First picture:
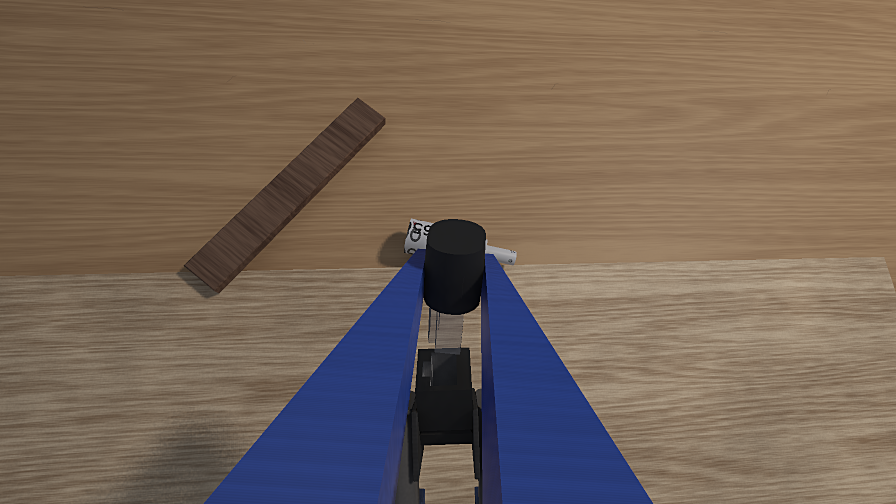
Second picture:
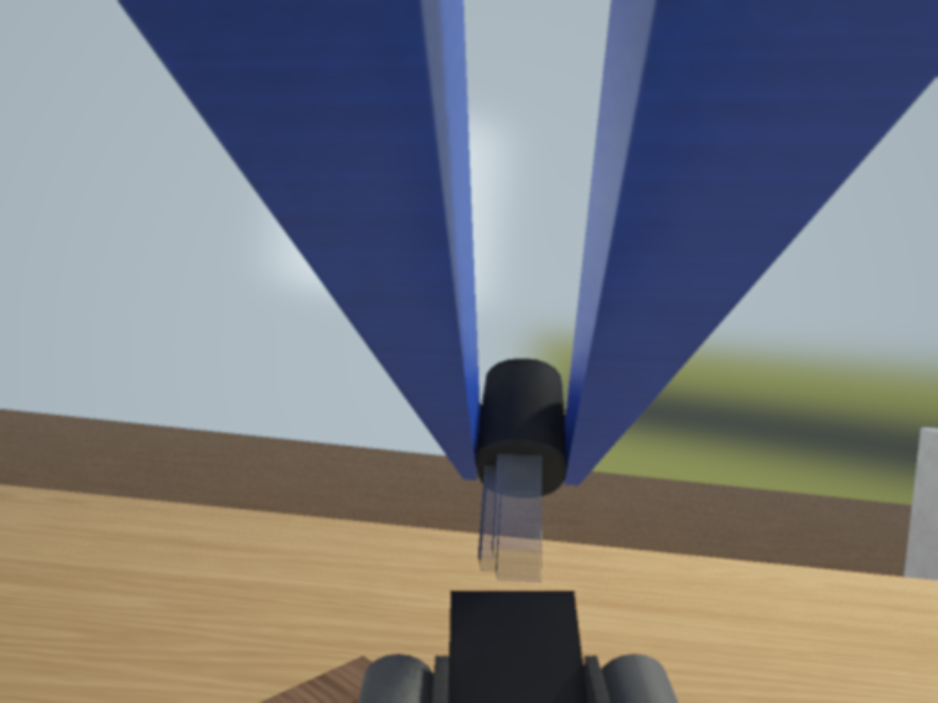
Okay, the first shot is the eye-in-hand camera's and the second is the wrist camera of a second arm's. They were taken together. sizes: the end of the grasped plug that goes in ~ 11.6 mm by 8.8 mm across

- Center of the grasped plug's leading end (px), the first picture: [449, 338]
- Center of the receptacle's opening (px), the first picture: [443, 368]
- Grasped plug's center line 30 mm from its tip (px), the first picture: [456, 243]
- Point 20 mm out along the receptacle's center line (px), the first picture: [440, 310]
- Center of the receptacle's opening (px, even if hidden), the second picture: [508, 610]
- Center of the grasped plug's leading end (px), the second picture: [517, 567]
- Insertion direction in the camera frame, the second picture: [0.00, 0.75, -0.66]
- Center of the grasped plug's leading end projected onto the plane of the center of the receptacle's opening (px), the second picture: [520, 620]
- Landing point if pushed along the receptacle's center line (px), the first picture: [450, 357]
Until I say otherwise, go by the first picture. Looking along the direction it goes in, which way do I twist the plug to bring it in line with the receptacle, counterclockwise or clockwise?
Twist it 6° counterclockwise.
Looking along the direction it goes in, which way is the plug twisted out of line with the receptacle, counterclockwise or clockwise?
It's twisted 6° clockwise out of line.
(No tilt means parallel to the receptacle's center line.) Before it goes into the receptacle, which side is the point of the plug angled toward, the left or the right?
It's angled toward the left.
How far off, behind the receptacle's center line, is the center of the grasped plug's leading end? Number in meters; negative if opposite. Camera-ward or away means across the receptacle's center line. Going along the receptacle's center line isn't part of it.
+0.0038
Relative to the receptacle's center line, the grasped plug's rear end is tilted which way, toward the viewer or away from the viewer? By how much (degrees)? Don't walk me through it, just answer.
0°
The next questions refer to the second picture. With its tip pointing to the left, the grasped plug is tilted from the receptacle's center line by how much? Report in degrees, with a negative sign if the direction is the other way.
+5
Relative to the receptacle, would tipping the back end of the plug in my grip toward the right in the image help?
No
